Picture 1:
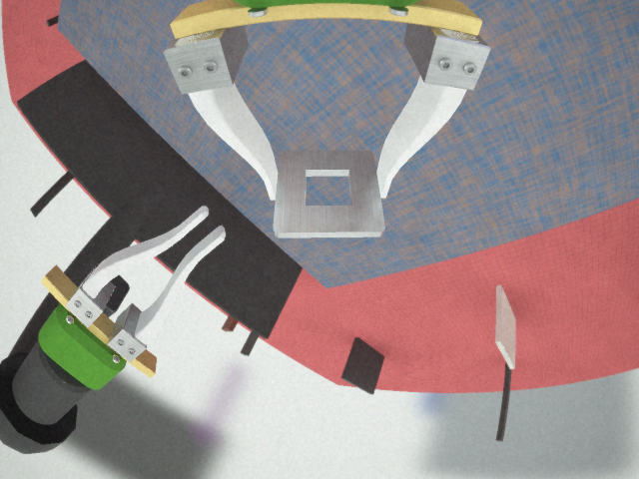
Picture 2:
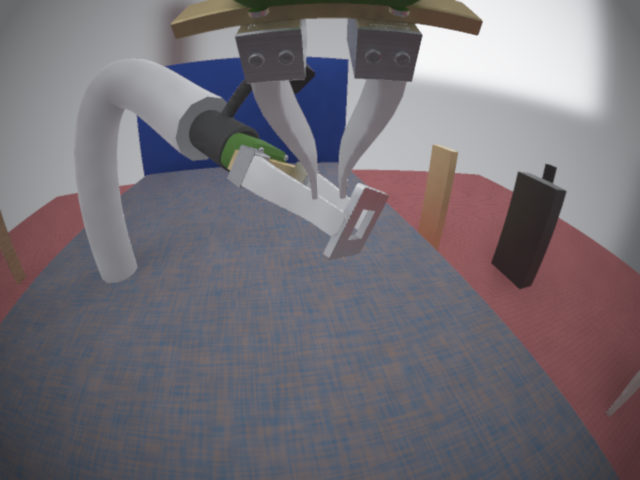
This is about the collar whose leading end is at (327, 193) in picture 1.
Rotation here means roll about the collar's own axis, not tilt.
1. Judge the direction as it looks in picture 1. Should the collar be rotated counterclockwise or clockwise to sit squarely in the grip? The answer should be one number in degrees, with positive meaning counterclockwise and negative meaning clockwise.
0
